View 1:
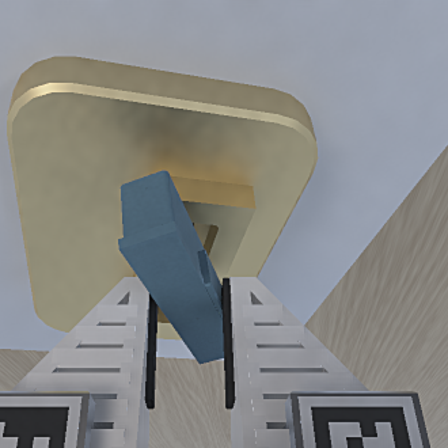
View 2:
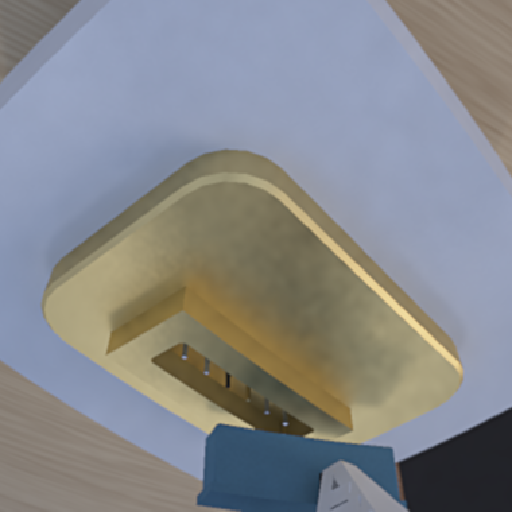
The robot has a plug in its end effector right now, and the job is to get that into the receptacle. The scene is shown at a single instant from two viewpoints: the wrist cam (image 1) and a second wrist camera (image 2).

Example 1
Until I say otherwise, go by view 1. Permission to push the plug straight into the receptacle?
Not yet. Tilt the plug's back end 5° left and 3° away from the camera, pivoting on its leading end. Turn it 29° clockwise, as seen from its back end. Shift the plug 16.9 mm away from the camera. Then guide it straight in.

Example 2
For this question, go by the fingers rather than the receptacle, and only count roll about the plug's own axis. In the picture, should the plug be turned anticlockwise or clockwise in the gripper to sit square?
clockwise

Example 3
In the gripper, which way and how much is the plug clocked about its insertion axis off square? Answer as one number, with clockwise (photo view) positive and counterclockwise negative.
-18°

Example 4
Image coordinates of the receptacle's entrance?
[180, 280]

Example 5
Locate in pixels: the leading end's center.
[181, 249]

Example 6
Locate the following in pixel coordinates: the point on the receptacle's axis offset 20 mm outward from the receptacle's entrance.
[182, 358]

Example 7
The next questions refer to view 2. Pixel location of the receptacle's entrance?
[237, 399]

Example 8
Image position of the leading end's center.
[302, 445]

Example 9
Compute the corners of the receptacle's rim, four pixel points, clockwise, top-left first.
[148, 360], [182, 340], [316, 430], [282, 445]

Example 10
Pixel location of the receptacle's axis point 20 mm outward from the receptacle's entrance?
[236, 488]

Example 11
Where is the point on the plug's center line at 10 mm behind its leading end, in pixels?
[304, 489]

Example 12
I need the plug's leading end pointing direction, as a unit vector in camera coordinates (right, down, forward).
[0.01, -0.56, 0.83]

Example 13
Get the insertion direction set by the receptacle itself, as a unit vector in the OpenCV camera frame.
[0.00, -0.48, 0.88]

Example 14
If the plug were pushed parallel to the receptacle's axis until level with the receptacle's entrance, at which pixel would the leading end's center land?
[301, 428]

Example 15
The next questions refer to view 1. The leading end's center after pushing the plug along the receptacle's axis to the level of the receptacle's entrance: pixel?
[180, 232]
